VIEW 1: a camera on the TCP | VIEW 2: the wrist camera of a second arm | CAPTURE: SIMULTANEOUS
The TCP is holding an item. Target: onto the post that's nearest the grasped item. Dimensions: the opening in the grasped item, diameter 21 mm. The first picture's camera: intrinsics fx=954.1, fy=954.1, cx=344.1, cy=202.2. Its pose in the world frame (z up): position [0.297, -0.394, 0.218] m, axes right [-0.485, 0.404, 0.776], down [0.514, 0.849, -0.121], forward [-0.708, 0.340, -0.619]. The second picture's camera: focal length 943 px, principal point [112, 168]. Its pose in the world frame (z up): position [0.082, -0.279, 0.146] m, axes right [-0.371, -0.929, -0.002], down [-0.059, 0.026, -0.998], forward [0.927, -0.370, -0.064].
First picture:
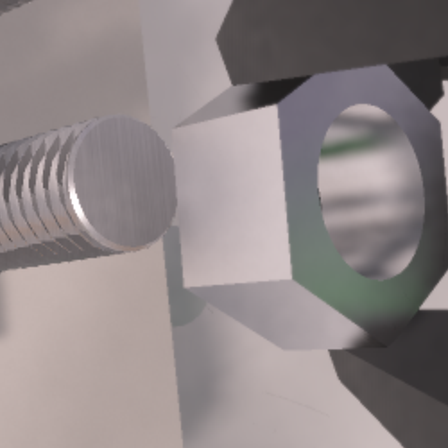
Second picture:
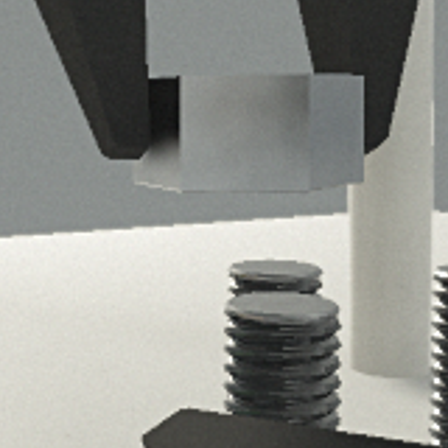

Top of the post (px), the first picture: [129, 181]
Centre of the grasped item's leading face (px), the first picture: [269, 206]
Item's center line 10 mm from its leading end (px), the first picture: [329, 198]
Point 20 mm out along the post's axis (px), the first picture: [230, 160]
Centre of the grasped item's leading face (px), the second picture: [246, 183]
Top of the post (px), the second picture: [282, 302]
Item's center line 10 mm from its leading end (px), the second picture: [246, 121]
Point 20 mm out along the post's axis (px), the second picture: [283, 184]
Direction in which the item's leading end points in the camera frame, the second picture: [0.01, 1.00, 0.07]
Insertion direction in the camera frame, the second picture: [0.00, 1.00, 0.06]
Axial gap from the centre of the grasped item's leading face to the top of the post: 21 mm
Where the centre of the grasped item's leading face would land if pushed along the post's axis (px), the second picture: [245, 308]
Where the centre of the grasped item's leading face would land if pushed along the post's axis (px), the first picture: [164, 223]

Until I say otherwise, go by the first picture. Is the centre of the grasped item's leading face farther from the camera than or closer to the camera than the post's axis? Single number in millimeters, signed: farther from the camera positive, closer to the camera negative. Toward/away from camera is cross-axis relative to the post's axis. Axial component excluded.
5

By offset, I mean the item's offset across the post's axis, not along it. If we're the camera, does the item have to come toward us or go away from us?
toward us

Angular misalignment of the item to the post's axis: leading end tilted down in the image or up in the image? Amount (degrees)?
0.7° up

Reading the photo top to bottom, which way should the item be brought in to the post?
Toward the top

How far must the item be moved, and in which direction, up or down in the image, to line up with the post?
7 mm up
